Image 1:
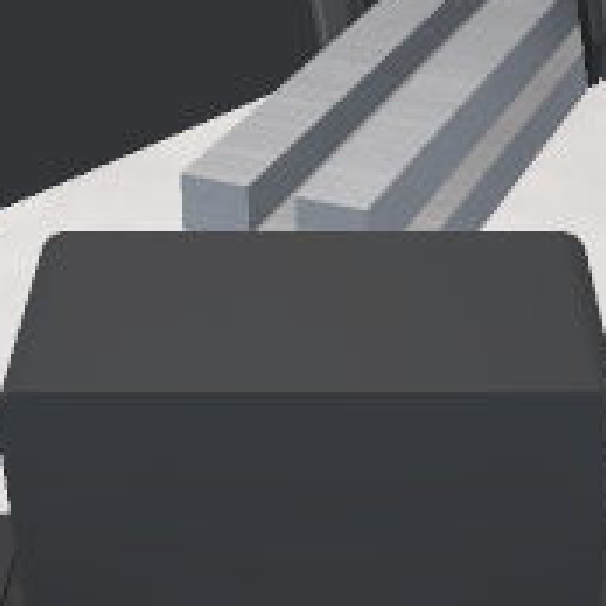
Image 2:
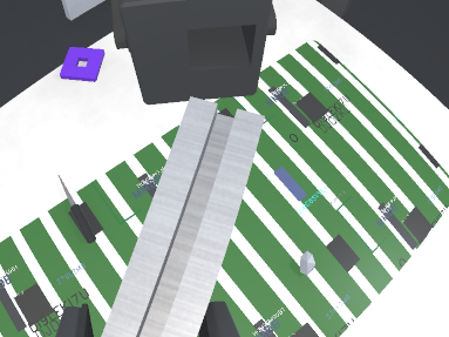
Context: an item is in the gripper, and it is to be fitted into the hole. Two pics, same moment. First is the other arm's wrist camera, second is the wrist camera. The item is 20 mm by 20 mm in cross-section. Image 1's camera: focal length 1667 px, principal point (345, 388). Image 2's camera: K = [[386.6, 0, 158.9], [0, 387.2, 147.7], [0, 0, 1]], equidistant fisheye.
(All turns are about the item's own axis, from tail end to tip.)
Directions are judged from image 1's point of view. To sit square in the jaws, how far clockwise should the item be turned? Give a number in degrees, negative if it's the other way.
-10
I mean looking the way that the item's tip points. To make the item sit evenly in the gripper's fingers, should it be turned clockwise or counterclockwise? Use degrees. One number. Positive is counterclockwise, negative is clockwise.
-10
